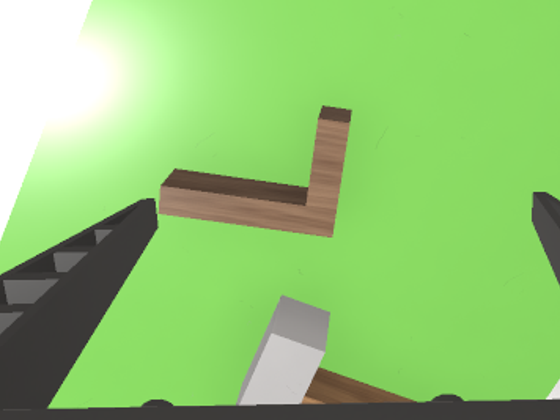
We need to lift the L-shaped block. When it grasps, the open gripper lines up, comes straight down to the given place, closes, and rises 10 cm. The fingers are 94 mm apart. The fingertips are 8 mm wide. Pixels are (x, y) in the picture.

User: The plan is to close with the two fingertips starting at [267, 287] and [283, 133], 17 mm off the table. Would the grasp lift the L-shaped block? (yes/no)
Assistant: yes
